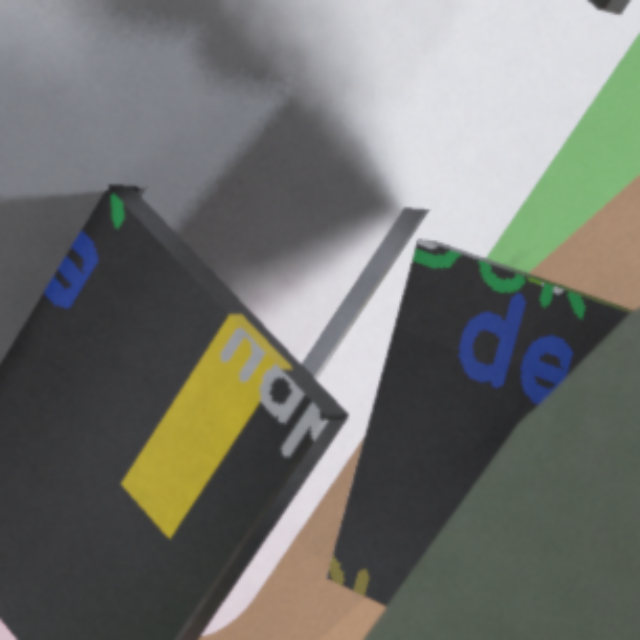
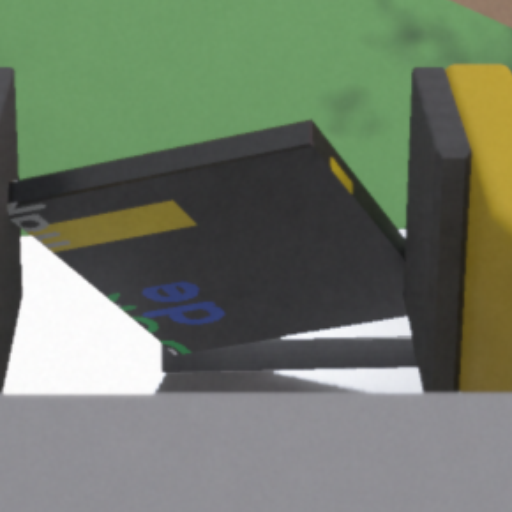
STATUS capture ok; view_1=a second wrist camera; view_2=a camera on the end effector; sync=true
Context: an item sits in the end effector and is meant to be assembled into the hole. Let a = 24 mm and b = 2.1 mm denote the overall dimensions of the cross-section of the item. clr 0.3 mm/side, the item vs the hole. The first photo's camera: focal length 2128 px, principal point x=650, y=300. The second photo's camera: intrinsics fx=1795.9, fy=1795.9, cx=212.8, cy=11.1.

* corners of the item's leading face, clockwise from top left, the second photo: x=175, y=332, x=443, y=287, x=445, y=311, x=176, y=356
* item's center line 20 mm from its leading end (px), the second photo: x=215, y=230
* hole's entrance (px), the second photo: x=304, y=354
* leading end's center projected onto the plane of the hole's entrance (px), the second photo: x=304, y=353
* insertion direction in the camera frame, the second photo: [0.00, 0.58, 0.81]
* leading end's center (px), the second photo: x=307, y=322
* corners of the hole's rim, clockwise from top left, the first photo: x=404, y=209, x=427, y=211, x=246, y=483, x=221, y=486
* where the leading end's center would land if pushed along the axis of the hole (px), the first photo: x=323, y=351
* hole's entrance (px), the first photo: x=322, y=351
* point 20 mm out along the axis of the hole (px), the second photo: x=314, y=243
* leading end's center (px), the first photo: x=379, y=409
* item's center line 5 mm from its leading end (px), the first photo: x=435, y=432
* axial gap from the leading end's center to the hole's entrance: 6.1 mm
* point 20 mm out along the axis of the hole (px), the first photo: x=512, y=547
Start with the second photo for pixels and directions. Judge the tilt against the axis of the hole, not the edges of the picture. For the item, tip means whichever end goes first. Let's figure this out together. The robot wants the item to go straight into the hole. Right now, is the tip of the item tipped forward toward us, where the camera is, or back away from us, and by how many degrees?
Back away from us, 7.0 degrees.
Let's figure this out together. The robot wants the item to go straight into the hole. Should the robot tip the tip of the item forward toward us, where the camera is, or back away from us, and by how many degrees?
Forward toward us, 7.0 degrees.
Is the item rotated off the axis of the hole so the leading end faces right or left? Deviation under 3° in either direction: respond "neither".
right
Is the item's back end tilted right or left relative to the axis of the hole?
left
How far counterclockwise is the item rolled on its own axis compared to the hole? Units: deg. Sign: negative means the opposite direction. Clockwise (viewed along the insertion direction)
-1.3
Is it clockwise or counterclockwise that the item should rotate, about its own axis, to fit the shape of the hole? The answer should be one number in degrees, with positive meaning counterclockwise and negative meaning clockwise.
1.3
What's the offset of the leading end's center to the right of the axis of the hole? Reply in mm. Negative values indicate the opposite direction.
0.0
